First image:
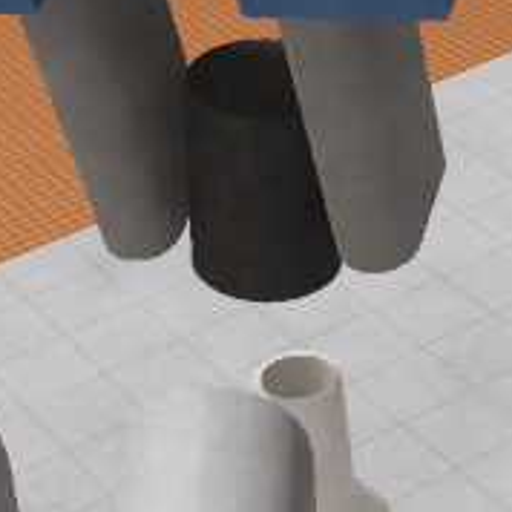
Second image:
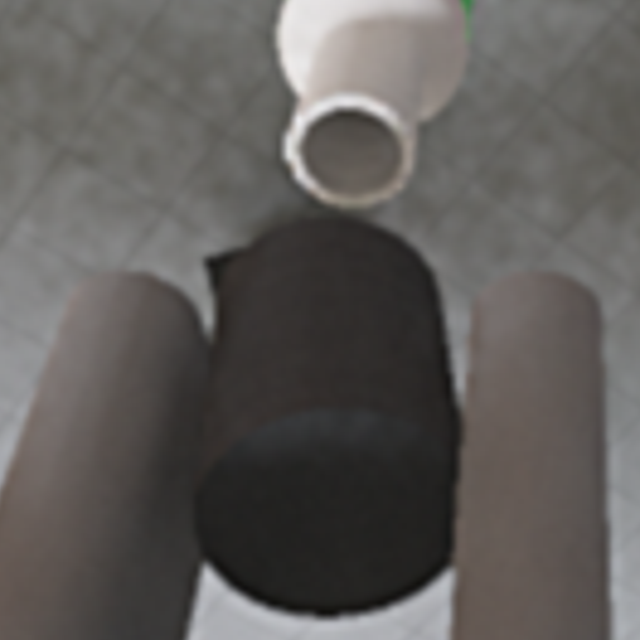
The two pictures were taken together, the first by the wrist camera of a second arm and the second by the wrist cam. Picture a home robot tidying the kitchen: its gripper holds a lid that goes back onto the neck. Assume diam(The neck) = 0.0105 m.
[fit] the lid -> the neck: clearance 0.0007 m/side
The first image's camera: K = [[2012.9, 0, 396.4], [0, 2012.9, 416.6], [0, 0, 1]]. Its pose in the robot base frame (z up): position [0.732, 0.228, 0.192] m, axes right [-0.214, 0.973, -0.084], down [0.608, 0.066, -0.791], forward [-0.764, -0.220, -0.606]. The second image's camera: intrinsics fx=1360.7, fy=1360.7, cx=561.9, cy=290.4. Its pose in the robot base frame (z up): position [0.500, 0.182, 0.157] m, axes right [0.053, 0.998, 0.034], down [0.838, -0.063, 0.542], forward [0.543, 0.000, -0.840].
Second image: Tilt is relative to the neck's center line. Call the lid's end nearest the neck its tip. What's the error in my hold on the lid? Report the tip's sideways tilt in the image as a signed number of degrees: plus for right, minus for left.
-7°
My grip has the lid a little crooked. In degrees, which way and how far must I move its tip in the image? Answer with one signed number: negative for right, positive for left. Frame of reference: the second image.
-7°
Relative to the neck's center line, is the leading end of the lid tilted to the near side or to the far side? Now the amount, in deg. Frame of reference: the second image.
2° to the far side
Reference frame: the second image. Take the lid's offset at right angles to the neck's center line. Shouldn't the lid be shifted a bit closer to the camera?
Yes
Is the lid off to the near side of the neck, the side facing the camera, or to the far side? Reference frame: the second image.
far
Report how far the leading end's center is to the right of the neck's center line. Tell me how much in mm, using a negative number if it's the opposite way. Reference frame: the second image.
0.9
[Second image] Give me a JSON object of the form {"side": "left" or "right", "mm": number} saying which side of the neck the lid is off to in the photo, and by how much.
{"side": "right", "mm": 0.9}
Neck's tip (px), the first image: [296, 376]
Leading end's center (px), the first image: [267, 260]
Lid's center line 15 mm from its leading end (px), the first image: [266, 142]
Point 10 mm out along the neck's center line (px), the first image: [286, 305]
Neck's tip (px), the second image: [350, 153]
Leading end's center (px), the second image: [330, 312]
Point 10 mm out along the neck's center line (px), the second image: [338, 212]
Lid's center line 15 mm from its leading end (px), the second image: [334, 439]
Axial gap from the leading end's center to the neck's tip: 18.5 mm
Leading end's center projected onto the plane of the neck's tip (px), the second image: [354, 191]
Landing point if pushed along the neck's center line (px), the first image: [286, 394]
